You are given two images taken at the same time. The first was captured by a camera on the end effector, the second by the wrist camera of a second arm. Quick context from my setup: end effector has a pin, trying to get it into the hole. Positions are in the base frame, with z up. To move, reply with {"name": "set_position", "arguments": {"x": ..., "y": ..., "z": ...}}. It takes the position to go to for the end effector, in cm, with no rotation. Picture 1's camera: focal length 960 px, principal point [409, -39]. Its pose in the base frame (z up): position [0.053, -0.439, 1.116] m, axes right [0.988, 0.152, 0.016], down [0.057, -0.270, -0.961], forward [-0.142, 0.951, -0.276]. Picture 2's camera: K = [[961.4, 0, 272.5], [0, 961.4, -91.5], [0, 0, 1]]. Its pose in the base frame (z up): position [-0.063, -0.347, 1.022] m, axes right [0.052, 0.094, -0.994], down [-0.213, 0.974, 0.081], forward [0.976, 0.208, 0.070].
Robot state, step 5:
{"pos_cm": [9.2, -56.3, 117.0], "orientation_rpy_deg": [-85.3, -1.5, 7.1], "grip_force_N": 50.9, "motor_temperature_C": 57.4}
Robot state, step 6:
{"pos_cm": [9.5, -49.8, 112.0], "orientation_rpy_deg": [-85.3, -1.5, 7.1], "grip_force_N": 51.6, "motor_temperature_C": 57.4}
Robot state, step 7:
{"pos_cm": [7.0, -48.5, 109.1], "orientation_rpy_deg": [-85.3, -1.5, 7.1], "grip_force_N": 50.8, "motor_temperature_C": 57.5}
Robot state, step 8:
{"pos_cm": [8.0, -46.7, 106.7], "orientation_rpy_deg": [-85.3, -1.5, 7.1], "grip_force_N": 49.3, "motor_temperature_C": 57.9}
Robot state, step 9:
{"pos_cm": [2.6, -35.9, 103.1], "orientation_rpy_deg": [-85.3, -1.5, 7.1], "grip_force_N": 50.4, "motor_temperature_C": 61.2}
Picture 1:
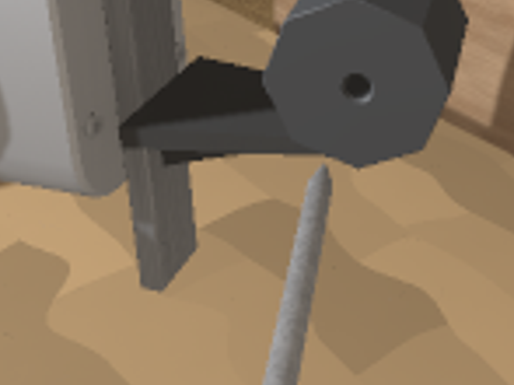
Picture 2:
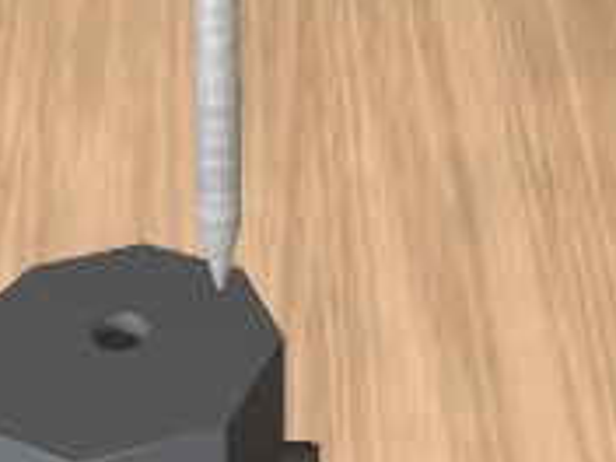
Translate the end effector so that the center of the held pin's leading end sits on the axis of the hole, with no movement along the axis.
{"name": "set_position", "arguments": {"x": 3.0, "y": -36.0, "z": 104.2}}
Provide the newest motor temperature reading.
61.2 C
